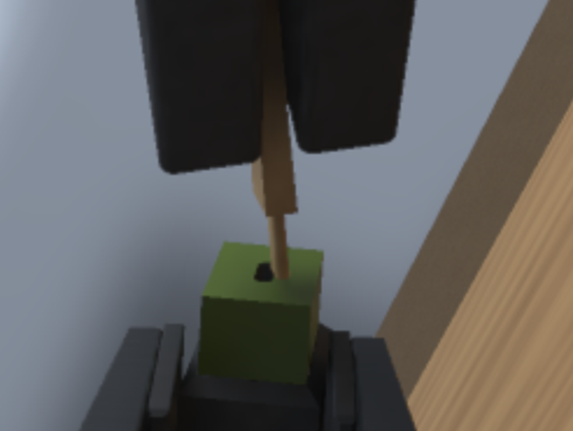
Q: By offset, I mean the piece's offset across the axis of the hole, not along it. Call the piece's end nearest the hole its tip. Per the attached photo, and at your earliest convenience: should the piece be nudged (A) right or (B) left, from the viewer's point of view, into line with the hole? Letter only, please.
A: B
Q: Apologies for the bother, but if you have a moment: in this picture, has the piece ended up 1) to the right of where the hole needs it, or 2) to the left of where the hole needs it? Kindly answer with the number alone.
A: 1
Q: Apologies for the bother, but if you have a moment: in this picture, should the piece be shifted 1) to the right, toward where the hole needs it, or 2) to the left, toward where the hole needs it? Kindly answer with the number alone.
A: 2
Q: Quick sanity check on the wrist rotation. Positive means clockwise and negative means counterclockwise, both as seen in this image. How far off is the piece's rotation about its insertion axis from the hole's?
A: -15°
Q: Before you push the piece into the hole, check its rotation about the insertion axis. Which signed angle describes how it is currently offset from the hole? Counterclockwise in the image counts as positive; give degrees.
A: +15°
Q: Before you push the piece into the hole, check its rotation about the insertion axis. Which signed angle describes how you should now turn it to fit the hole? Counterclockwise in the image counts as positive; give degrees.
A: -15°
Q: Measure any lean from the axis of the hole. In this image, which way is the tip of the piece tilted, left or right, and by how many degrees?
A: Right, 8 degrees
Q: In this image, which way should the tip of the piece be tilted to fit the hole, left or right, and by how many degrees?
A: Left, 8 degrees
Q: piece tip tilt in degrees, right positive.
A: 8
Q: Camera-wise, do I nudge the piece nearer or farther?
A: farther
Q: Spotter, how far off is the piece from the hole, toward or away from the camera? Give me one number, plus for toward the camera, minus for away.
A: +2.6 mm
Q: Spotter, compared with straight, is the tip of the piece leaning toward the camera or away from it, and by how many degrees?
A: Toward the camera, 6°
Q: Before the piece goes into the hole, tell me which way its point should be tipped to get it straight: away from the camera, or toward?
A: Away
